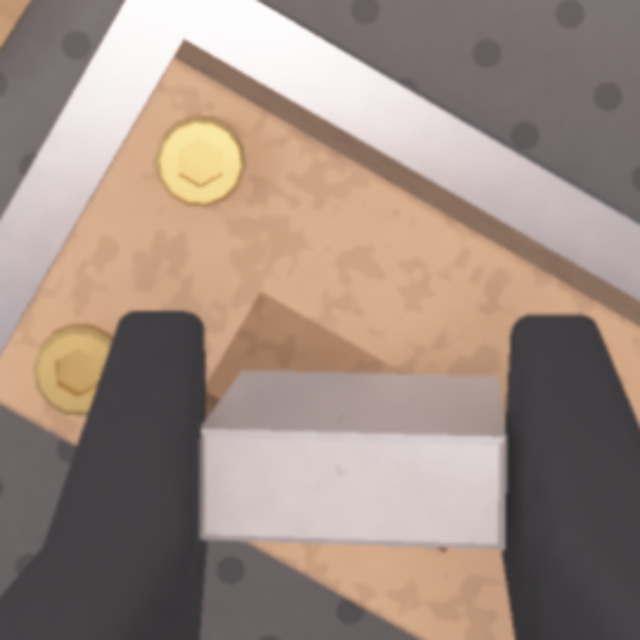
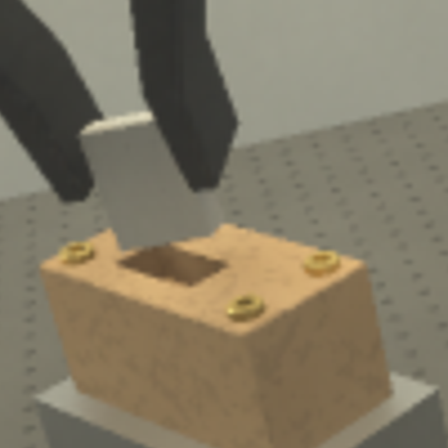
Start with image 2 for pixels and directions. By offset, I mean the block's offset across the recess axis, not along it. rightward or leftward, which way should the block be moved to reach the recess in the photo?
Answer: leftward

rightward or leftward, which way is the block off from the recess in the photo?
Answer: rightward

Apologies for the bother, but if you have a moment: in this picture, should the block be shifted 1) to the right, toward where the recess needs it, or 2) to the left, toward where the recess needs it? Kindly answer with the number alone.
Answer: 2

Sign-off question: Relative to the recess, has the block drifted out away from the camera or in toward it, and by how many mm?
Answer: Out away from the camera, 0.9 mm

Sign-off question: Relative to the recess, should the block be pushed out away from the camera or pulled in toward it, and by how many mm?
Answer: In toward the camera, 0.9 mm

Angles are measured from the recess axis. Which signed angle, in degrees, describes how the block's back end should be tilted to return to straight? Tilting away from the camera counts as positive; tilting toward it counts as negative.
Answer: -7°

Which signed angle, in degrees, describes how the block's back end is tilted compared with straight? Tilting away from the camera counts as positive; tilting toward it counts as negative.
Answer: +7°

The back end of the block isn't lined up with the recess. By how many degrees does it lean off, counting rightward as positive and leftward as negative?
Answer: -4°
